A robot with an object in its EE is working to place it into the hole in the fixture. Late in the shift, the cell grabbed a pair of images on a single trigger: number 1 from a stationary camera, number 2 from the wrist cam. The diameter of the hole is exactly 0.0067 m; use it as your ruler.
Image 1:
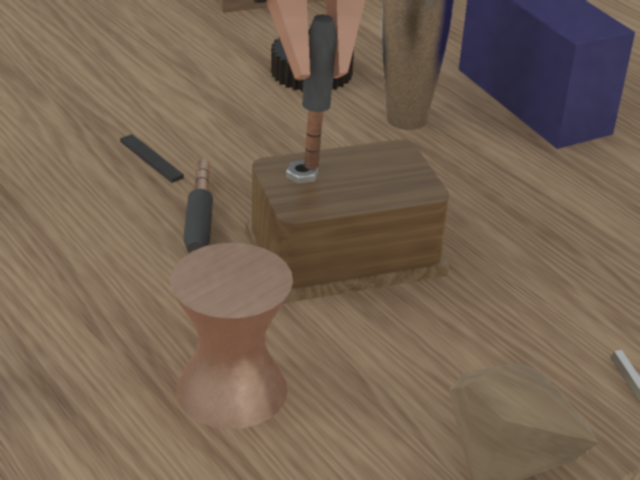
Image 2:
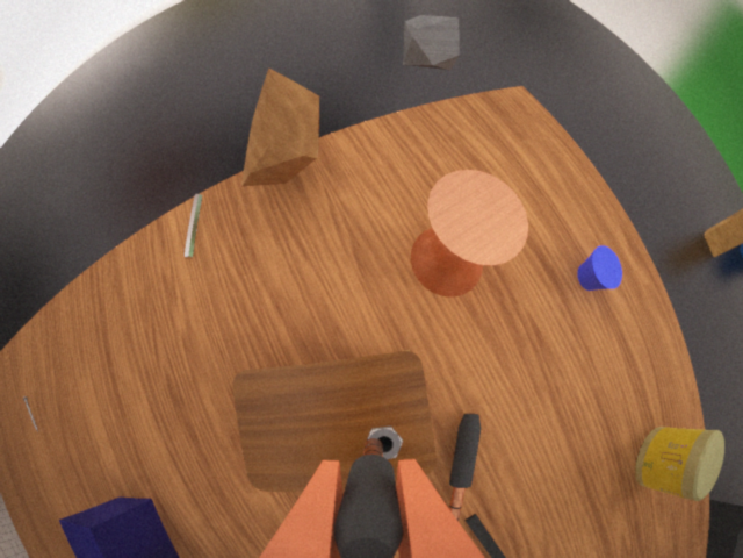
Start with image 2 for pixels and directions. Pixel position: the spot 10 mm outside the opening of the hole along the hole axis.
(385, 452)
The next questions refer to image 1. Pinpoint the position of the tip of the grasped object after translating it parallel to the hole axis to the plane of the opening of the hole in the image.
(311, 167)
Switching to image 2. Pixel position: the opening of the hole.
(384, 444)
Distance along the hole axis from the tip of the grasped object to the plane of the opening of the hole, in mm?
0.2 mm
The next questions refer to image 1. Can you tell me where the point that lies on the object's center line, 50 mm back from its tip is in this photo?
(319, 61)
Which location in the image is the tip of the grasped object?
(311, 167)
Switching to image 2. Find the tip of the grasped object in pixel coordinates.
(373, 445)
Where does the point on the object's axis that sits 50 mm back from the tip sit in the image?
(369, 506)
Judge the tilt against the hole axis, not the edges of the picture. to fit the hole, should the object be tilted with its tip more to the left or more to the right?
left
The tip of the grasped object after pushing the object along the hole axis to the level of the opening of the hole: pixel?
(373, 445)
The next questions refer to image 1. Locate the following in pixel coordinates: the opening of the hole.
(302, 168)
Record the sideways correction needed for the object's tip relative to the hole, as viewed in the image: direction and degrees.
Right, 2°
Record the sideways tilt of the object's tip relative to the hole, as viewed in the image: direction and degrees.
Left, 2°
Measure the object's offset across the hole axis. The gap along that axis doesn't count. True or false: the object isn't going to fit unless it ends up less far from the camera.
True
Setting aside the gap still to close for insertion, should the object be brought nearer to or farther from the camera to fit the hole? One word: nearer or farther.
nearer
